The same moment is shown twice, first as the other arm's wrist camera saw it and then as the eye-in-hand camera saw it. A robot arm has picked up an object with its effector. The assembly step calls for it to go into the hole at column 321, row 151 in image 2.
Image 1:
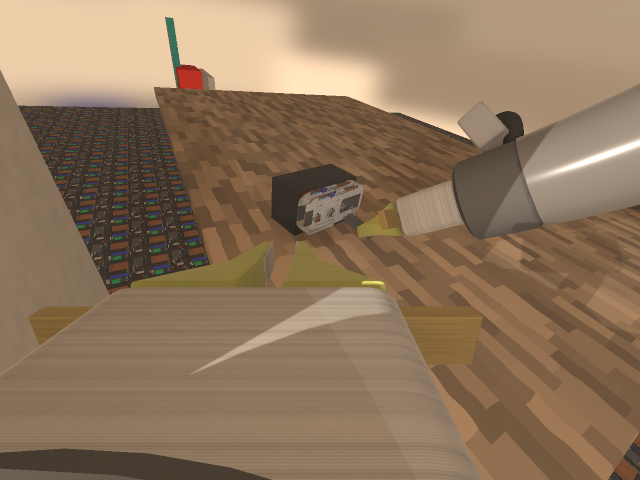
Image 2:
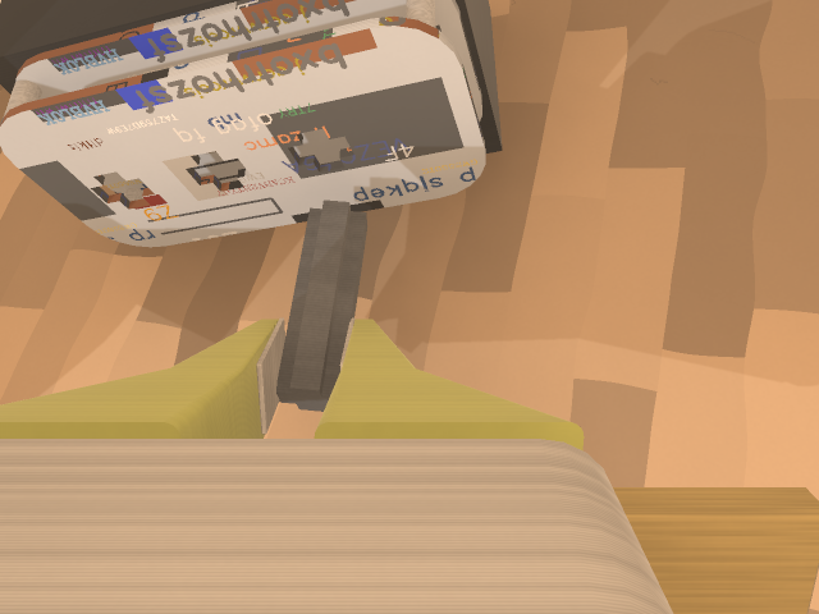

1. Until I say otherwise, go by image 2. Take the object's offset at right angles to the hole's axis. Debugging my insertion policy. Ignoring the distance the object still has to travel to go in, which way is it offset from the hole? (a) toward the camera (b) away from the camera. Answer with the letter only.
b
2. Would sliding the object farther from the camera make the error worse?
Yes
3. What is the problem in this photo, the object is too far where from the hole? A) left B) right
B
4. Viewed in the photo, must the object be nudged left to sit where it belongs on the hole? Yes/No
Yes
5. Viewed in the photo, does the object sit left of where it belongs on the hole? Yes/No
No
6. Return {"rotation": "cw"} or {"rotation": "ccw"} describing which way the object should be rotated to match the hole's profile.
{"rotation": "ccw"}
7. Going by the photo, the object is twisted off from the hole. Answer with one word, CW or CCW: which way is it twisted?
CW
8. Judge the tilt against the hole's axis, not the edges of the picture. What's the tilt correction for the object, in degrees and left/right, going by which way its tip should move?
5° left
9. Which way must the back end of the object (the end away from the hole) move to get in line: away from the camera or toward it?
Toward it
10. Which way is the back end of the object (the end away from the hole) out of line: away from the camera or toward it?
Away from the camera
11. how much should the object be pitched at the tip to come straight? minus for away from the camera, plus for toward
-2°
